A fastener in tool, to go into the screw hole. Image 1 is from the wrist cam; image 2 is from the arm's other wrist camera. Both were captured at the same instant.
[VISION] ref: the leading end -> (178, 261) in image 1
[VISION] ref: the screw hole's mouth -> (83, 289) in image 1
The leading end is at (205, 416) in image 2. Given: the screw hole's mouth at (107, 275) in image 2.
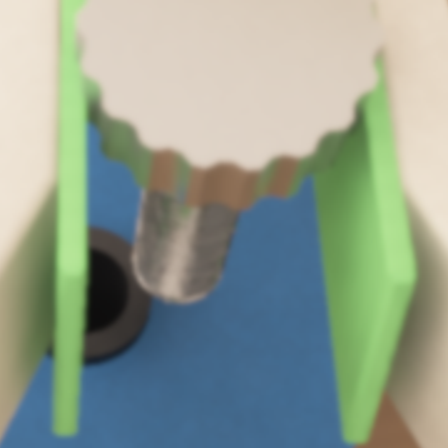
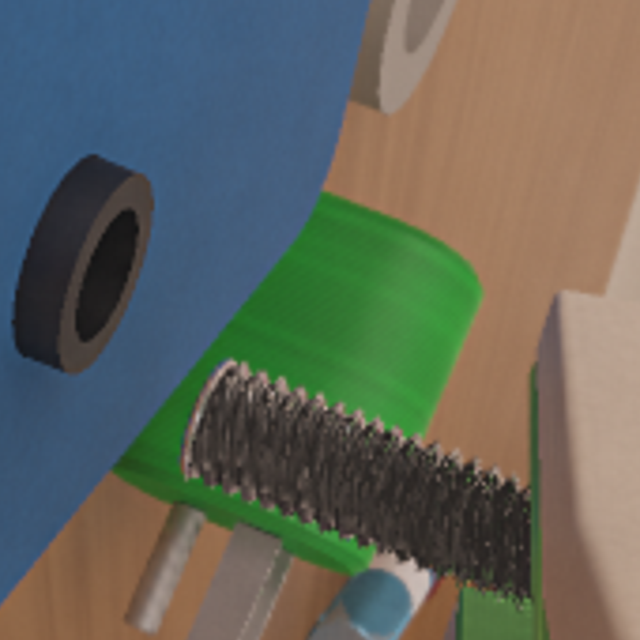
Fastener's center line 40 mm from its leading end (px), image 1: (225, 47)
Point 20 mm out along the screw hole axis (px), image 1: (91, 206)
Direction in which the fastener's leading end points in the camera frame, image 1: [0.03, 0.37, 0.93]
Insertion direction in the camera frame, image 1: [0.02, 0.38, 0.93]
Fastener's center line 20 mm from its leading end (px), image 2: (506, 538)
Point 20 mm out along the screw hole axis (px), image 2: (421, 401)
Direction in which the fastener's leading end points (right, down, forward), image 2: [-0.92, -0.38, 0.11]
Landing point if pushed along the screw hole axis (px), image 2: (99, 373)
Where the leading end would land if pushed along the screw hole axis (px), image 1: (171, 288)

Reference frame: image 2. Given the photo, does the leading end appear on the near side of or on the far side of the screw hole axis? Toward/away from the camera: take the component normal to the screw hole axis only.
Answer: Far side

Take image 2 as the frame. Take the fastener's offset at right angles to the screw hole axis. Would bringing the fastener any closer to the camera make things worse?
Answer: No

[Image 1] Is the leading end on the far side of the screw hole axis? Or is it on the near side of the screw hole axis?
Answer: Far side

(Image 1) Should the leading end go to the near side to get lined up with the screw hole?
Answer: Yes
